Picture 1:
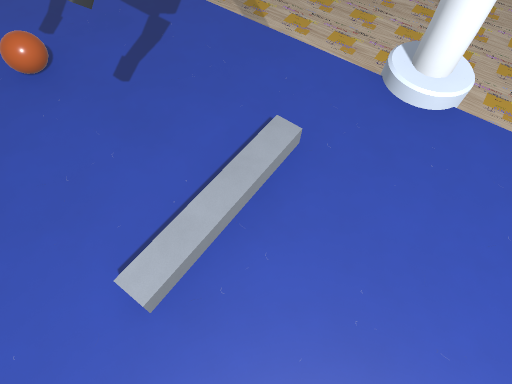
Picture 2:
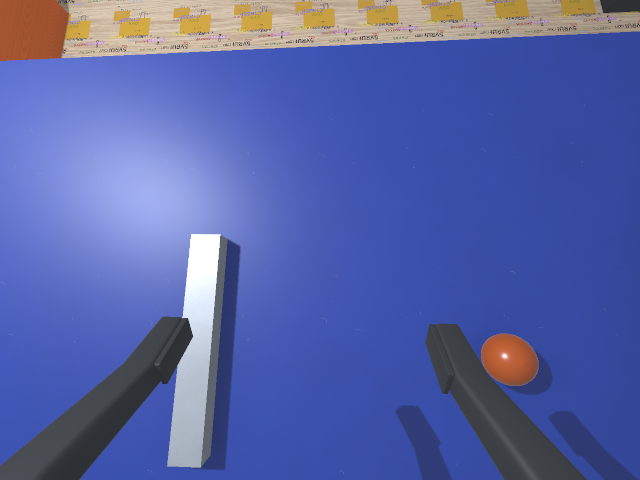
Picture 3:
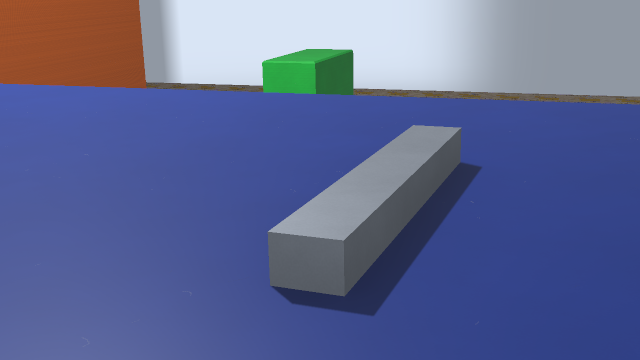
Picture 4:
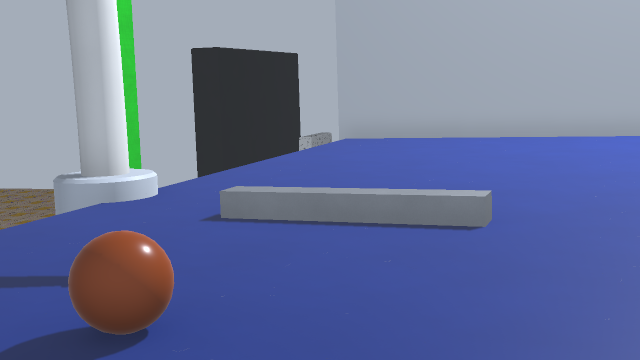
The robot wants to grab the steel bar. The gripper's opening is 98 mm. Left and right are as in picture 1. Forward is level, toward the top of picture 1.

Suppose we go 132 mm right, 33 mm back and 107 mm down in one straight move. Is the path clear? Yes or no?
Yes
